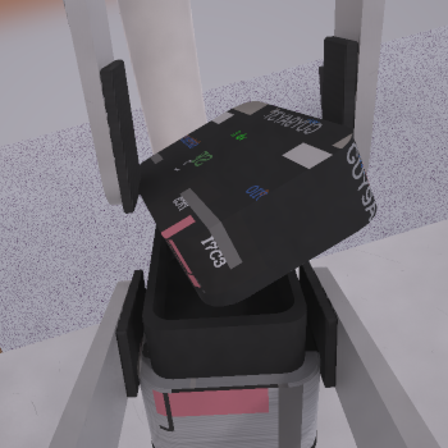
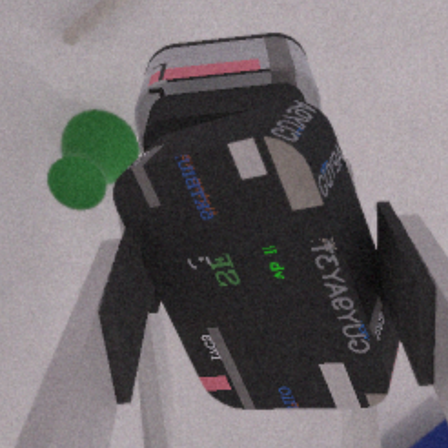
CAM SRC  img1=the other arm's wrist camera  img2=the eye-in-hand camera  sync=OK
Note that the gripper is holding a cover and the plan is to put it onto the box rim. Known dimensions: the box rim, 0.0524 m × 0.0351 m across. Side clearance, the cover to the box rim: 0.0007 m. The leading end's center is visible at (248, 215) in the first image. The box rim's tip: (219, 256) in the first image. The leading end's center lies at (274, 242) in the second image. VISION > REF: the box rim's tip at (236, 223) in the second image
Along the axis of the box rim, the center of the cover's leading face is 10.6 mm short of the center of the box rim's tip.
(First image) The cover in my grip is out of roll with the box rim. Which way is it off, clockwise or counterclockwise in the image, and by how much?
Counterclockwise, by 17.2°.

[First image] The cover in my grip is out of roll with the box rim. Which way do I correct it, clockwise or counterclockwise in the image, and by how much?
Clockwise, by 17.2°.

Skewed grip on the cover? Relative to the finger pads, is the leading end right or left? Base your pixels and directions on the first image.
Right

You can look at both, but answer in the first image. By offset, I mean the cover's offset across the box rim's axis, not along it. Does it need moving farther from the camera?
No.

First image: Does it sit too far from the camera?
Yes.

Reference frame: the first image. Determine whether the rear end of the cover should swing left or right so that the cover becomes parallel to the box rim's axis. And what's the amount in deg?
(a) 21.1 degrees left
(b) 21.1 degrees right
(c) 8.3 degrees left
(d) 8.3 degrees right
b

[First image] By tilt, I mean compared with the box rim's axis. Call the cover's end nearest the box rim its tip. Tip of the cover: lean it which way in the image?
Left

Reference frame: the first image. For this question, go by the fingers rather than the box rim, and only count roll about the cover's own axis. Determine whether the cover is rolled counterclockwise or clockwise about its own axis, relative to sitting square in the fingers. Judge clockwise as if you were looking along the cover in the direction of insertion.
Counterclockwise
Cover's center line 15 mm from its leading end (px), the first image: (222, 162)
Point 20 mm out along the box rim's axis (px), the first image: (213, 184)
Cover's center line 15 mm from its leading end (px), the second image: (251, 285)
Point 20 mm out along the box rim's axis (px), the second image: (238, 276)
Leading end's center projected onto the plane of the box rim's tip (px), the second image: (271, 216)
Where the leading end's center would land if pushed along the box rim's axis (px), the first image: (249, 252)
